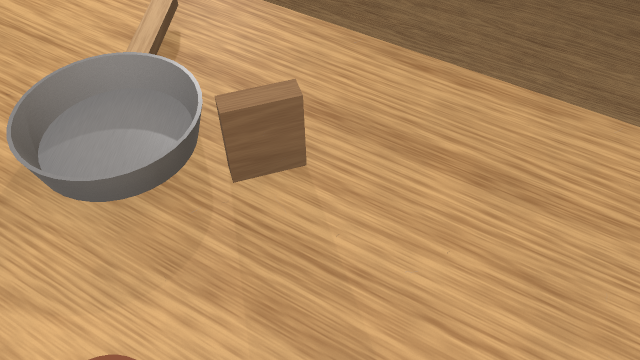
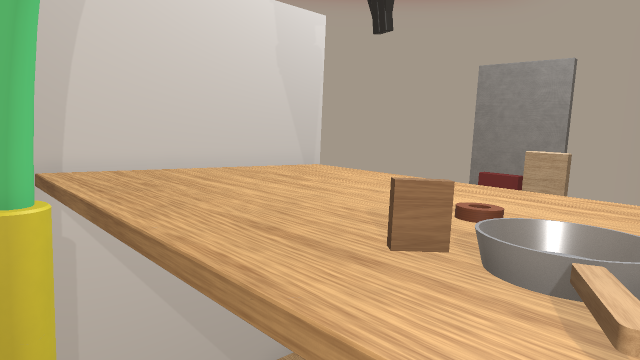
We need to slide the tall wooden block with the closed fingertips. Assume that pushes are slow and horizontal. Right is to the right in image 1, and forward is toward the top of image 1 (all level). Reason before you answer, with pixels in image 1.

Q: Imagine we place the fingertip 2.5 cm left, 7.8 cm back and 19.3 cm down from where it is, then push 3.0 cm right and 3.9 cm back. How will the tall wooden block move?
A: Center of mass: (263, 132)
Path: (282, 128) to (317, 161)
Looking along the push, its line passes 3.1 cm left of the center of mass.
Pushing on the left turns it clockwise.
Answer: It slides, and turns clockwise by about 25° (seen from above).
